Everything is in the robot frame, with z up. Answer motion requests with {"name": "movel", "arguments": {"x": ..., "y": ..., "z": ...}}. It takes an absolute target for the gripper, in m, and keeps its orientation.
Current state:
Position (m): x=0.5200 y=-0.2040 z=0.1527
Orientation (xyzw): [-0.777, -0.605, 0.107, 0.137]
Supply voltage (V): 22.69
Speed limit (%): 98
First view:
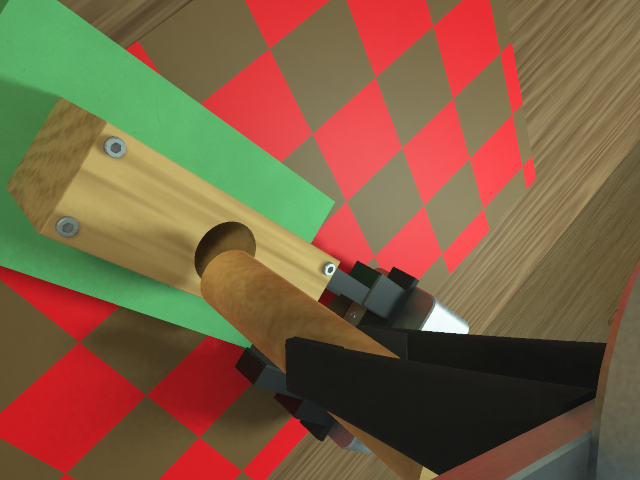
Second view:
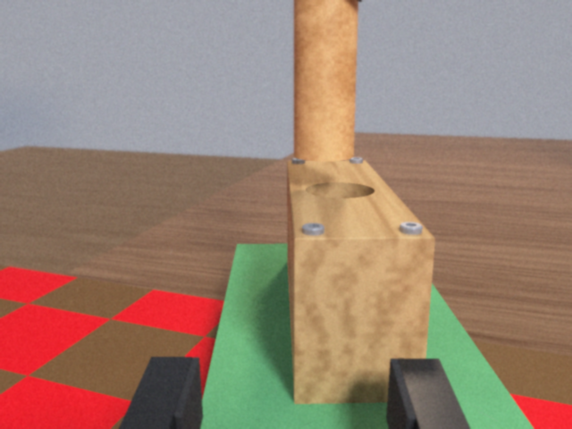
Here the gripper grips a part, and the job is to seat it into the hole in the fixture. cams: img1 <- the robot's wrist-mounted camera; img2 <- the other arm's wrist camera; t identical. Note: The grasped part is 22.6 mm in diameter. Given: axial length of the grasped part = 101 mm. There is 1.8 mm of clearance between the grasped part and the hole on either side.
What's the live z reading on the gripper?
0.1527
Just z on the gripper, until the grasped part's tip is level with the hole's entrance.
{"name": "movel", "arguments": {"x": 0.5200, "y": -0.2040, "z": 0.1400}}
